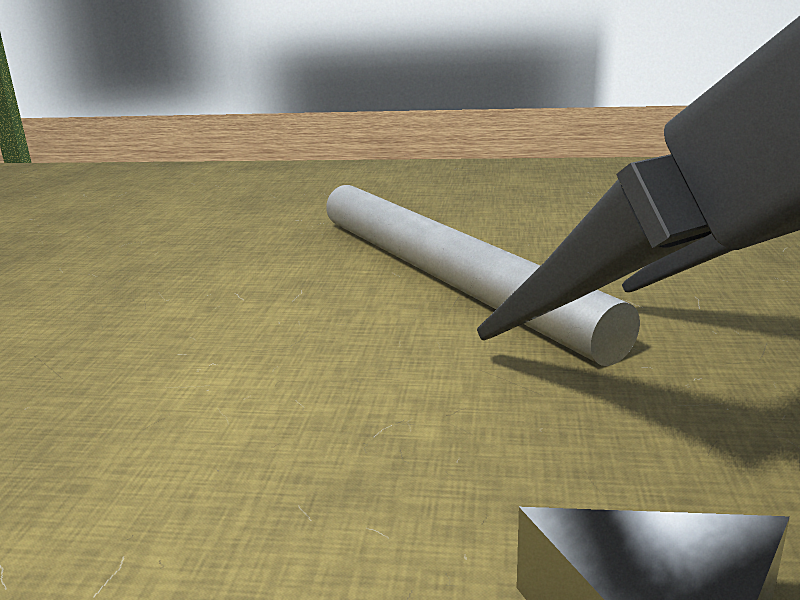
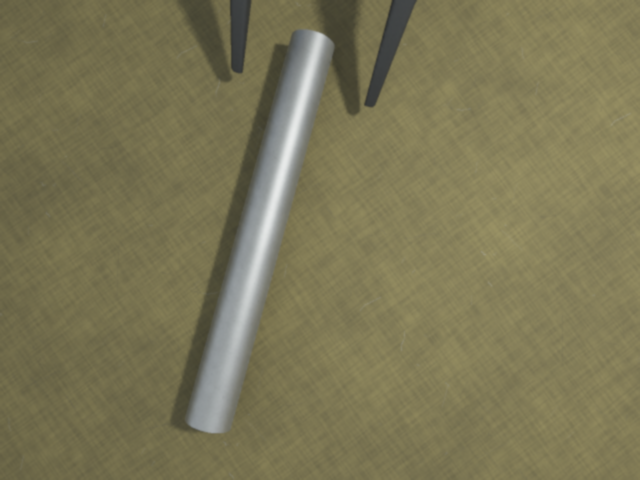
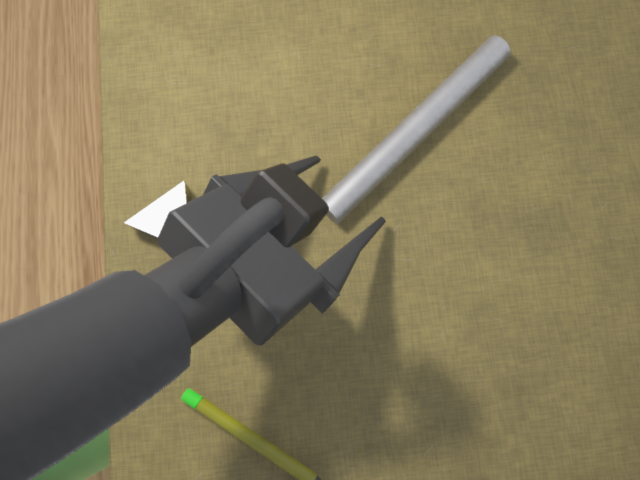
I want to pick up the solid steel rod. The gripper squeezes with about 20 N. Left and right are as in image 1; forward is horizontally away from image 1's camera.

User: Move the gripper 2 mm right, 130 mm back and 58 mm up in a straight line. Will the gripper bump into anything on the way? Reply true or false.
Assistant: false
